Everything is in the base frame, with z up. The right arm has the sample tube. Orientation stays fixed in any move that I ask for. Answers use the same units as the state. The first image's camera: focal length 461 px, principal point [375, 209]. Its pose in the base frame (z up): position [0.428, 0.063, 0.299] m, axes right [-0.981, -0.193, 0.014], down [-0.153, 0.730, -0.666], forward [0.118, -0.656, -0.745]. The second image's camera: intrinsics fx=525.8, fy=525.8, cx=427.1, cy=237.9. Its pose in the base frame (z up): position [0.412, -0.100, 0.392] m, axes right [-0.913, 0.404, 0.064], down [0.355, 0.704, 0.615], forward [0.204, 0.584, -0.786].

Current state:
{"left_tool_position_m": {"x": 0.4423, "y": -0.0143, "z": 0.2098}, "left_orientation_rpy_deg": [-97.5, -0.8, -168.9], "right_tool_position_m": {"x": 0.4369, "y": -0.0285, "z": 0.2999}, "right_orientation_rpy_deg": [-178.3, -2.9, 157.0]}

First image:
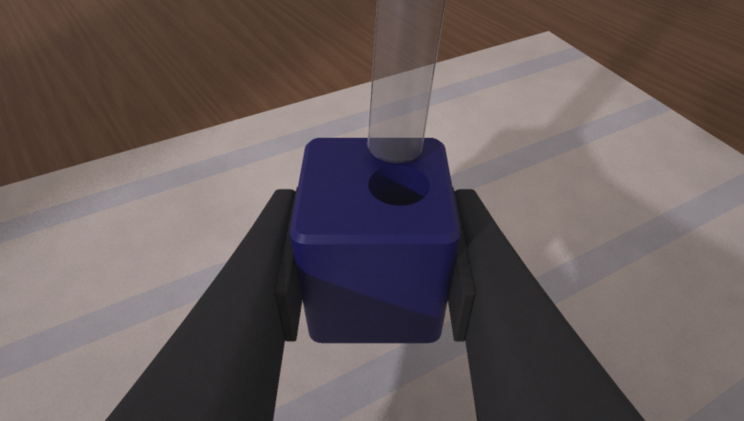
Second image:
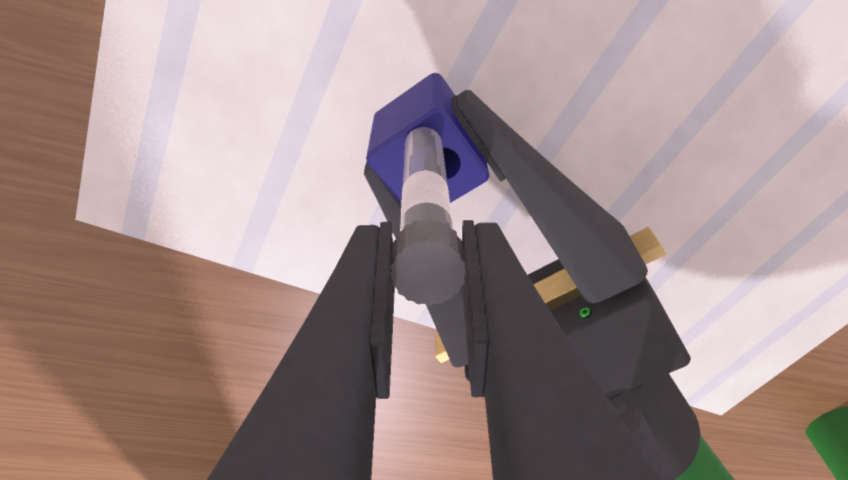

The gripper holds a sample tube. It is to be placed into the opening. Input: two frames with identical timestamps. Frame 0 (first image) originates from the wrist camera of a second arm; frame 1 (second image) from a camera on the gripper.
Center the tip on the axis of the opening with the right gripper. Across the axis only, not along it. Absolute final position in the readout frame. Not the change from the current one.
{"x": 0.4342, "y": -0.0181, "z": 0.3007}
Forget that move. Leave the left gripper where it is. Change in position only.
{"x": 0.0000, "y": 0.0000, "z": 0.0000}
